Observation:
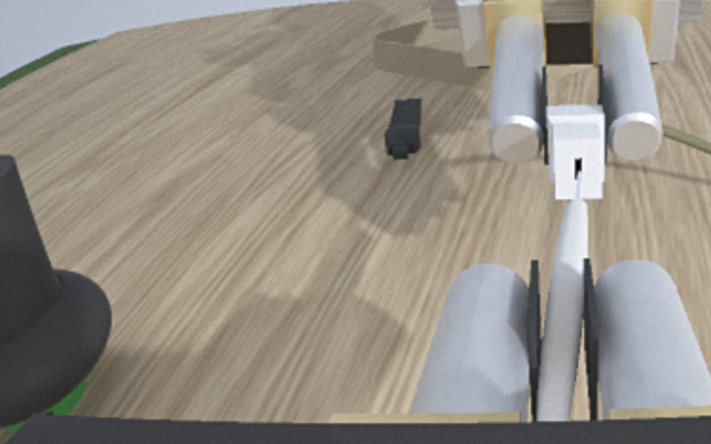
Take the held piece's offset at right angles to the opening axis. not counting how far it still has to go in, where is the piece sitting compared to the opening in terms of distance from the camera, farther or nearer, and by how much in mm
nearer, 2 mm

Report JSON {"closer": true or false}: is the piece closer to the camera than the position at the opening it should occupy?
{"closer": true}

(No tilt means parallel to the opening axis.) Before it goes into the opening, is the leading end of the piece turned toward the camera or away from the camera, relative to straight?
toward

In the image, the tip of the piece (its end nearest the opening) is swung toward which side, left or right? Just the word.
right
